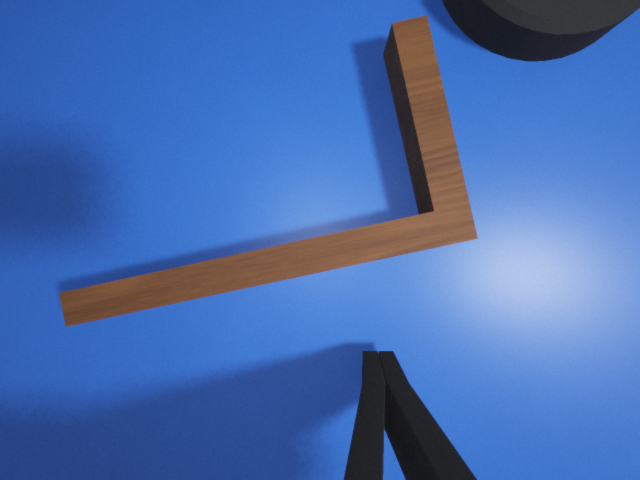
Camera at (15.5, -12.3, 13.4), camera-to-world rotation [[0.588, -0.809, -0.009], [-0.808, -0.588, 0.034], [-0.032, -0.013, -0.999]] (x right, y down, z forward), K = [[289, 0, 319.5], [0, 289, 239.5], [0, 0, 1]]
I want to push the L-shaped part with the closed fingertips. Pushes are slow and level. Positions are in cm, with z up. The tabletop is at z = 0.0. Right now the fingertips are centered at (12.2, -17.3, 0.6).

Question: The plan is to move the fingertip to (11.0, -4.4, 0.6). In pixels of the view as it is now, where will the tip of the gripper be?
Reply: (128, 221)

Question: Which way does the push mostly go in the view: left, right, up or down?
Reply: left

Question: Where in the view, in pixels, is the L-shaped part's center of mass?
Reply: (316, 220)

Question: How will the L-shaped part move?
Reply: It slides, and turns clockwise by about 20° (seen from above).

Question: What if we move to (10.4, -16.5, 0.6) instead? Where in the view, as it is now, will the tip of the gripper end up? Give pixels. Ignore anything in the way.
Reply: (337, 393)
